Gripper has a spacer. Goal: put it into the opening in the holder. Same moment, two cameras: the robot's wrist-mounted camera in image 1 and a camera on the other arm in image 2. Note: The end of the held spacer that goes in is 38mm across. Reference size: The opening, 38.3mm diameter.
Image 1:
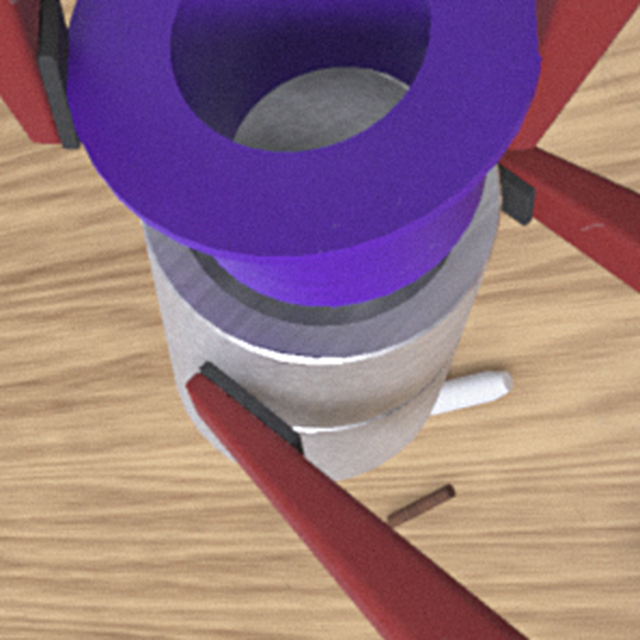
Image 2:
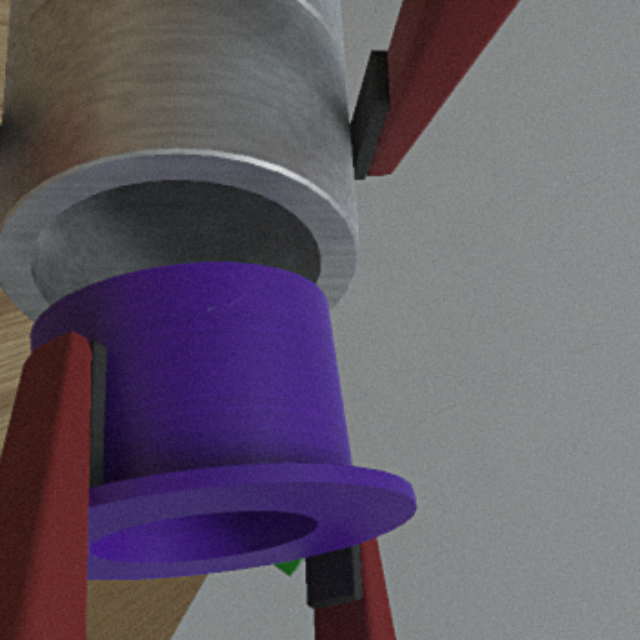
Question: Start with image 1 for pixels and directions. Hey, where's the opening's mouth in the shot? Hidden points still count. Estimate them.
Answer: (320, 190)

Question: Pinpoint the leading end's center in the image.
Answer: (334, 165)

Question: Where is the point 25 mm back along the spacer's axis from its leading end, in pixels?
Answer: (302, 46)

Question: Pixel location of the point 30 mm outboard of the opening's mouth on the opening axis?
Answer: (330, 61)

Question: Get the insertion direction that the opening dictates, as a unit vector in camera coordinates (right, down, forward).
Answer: [-0.03, 0.23, 0.97]

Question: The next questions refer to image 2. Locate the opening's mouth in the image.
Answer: (175, 272)

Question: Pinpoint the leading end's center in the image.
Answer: (179, 329)

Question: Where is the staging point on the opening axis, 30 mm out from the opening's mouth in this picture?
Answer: (176, 480)

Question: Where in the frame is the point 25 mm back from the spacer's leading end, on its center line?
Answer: (201, 519)

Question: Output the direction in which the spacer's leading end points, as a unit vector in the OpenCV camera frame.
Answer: [-0.11, -0.97, 0.24]

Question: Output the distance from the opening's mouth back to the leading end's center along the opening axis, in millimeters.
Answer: 10.0 mm

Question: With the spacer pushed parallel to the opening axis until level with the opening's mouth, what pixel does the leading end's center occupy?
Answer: (179, 263)

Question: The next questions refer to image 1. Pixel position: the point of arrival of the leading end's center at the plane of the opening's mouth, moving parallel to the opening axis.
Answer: (331, 203)

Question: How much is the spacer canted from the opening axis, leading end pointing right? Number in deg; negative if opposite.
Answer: 11

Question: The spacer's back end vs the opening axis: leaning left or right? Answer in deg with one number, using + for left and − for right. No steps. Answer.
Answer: 11

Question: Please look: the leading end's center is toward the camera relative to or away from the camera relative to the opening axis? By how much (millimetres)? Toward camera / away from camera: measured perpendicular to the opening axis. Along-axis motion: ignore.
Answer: Toward, 1.7 mm

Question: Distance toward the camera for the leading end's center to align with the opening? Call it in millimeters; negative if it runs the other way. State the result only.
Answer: -1.7
